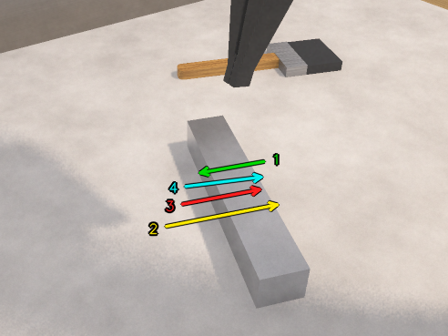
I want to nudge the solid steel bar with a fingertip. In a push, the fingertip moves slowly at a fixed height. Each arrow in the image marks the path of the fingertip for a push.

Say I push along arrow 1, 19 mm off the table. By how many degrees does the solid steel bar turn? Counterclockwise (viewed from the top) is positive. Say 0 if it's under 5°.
27
